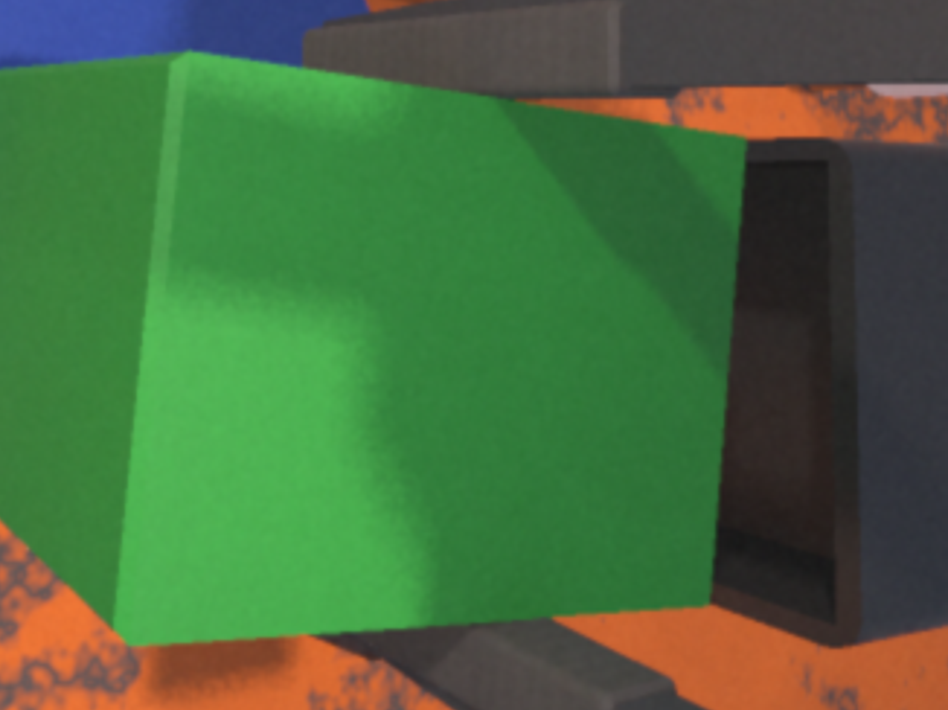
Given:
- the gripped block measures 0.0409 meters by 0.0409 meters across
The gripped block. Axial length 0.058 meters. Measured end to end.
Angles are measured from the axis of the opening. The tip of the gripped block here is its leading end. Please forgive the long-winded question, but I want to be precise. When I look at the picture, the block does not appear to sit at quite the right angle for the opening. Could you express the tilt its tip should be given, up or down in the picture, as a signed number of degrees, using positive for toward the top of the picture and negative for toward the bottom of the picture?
+4°
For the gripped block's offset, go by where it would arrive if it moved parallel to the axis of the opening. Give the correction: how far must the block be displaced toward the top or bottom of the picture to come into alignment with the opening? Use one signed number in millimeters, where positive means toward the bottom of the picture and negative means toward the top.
+3 mm
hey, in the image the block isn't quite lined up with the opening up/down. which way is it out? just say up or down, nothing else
up
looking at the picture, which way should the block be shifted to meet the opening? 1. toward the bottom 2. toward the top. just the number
1
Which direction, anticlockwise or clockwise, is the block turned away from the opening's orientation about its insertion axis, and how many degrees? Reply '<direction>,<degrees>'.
clockwise,3
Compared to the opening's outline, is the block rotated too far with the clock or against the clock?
with
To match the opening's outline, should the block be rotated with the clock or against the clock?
against
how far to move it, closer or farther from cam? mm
farther, 2 mm
